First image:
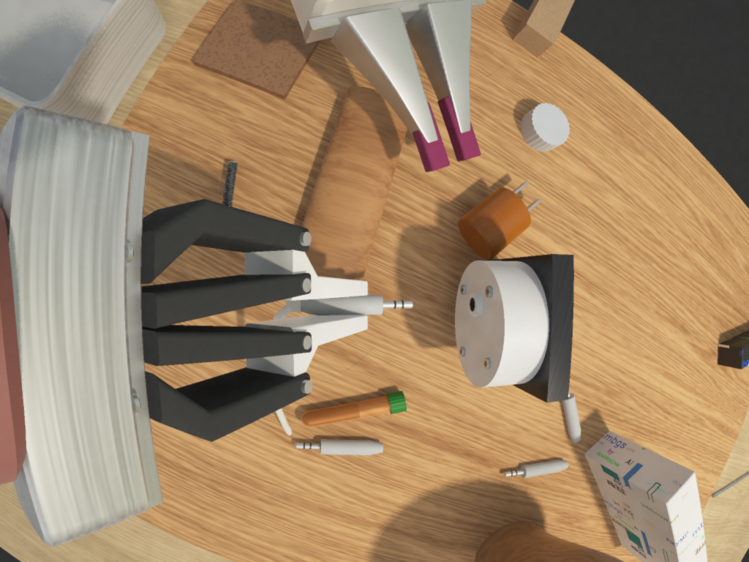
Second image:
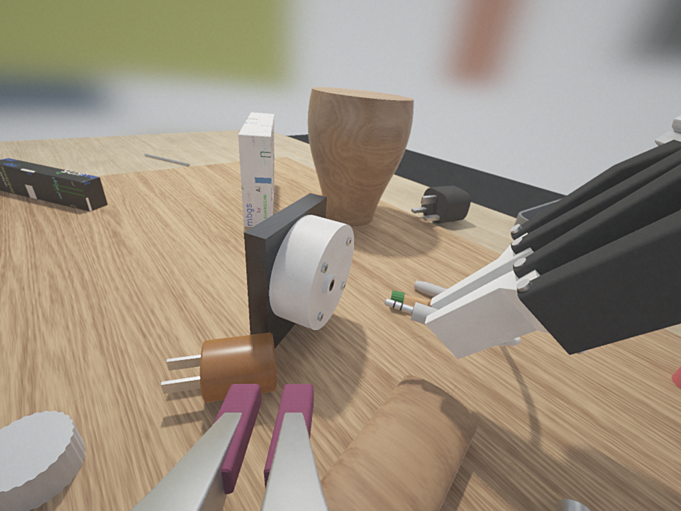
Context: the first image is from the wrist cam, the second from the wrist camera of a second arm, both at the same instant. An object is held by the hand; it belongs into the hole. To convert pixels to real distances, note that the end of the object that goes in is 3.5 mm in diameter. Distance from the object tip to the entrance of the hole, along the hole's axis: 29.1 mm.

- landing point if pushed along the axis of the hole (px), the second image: (331, 283)
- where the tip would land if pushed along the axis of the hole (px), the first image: (473, 303)
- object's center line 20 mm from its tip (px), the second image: (425, 315)
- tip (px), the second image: (385, 301)
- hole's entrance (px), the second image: (331, 285)

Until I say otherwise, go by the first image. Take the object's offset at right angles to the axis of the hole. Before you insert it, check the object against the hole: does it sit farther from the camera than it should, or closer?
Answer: Closer
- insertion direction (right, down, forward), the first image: [0.99, 0.00, 0.15]
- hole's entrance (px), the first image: (472, 304)
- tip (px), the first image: (412, 304)
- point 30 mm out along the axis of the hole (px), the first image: (409, 305)
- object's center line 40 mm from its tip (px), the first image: (321, 305)
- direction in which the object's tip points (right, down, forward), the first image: [0.99, 0.00, 0.15]
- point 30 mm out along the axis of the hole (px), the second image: (386, 303)
